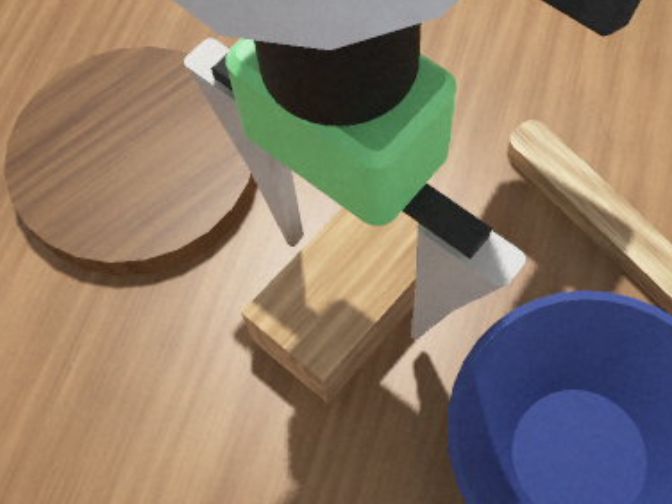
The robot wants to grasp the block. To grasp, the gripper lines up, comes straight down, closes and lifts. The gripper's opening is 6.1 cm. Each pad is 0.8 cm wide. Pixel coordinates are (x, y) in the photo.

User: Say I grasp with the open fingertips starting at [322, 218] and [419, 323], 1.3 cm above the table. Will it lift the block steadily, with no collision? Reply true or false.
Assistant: true
